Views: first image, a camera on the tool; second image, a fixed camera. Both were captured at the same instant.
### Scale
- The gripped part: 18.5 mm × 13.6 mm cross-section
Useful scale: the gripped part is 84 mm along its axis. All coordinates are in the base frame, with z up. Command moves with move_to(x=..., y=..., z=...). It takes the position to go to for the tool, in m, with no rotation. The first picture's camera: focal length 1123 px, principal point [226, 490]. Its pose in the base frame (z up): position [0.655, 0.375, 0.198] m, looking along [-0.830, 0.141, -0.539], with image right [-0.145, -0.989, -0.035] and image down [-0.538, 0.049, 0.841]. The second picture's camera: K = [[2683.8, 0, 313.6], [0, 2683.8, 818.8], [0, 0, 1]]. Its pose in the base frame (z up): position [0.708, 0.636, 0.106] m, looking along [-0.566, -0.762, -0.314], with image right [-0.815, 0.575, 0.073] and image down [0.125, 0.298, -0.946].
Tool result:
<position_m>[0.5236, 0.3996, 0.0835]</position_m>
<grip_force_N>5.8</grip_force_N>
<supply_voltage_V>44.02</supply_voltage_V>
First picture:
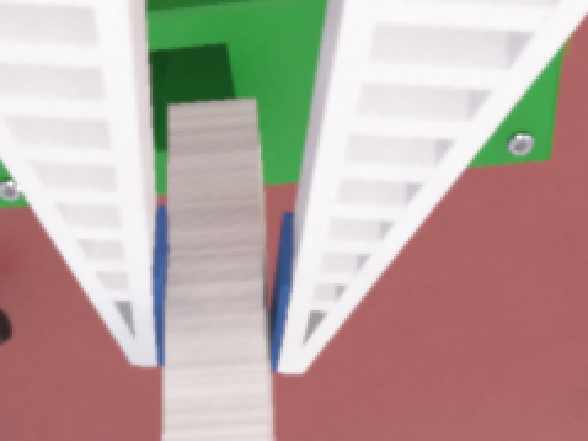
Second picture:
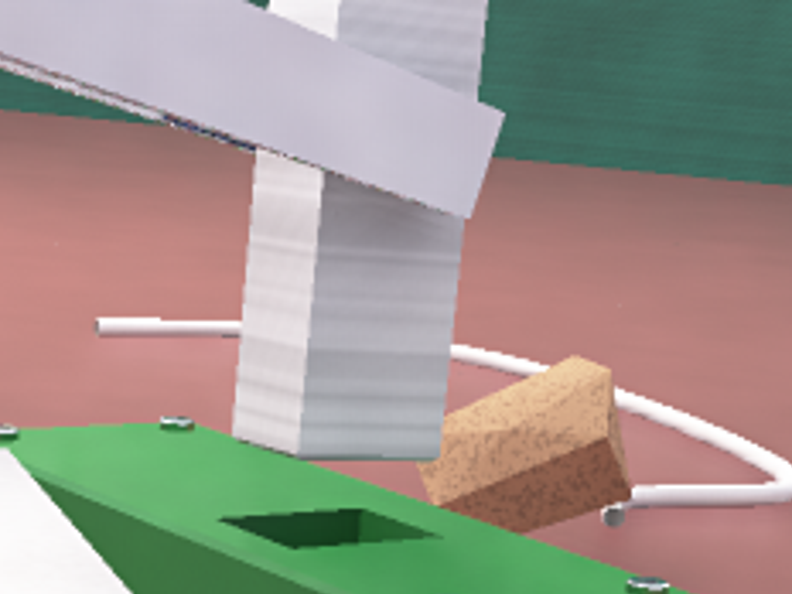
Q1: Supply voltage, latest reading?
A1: 44.02 V
